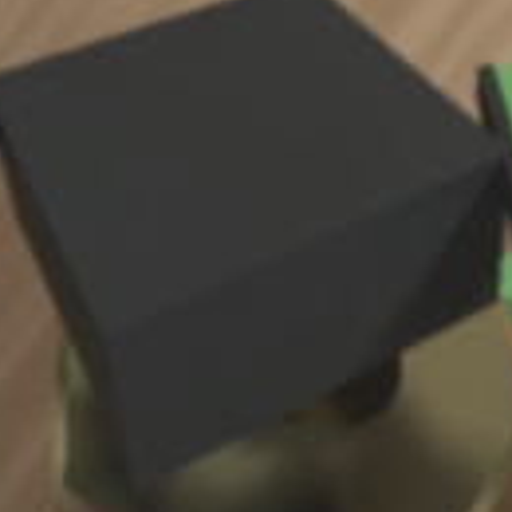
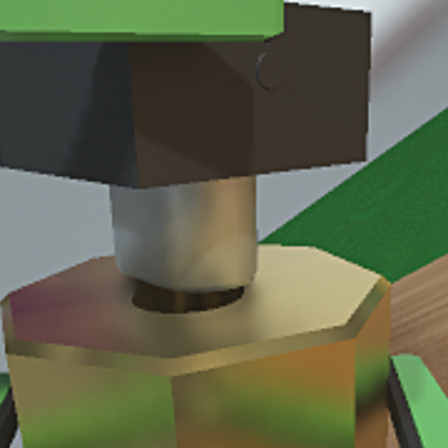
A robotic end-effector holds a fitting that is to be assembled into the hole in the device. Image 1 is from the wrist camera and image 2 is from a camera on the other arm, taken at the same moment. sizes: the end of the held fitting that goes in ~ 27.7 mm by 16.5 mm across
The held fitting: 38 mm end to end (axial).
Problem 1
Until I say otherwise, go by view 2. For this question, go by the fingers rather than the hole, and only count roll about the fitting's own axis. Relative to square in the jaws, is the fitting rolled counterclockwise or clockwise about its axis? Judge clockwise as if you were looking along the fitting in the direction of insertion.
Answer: Counterclockwise
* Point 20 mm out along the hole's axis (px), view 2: (180, 155)
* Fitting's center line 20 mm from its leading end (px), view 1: (241, 240)
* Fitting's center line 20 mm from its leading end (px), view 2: (177, 147)
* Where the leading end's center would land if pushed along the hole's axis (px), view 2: (185, 277)

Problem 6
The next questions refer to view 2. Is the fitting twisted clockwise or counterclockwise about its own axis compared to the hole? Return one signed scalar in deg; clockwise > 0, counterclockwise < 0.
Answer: -42

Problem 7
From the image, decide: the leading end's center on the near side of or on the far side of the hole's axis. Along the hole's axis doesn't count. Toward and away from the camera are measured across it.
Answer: Far side

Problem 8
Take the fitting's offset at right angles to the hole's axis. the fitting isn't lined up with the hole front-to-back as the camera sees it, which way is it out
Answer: back, away from the camera
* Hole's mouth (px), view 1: (290, 358)
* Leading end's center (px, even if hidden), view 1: (253, 358)
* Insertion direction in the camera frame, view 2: [0.05, 0.94, 0.32]
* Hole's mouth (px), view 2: (191, 284)
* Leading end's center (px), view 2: (184, 271)
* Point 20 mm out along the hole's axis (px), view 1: (281, 246)
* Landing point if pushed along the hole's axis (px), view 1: (253, 363)
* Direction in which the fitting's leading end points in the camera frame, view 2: [0.02, 0.95, 0.32]

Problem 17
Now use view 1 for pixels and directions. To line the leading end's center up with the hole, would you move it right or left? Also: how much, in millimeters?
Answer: 4.5 mm right

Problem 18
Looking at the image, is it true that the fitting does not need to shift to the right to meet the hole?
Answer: No

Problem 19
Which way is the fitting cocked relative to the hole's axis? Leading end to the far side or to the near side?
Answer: Near side
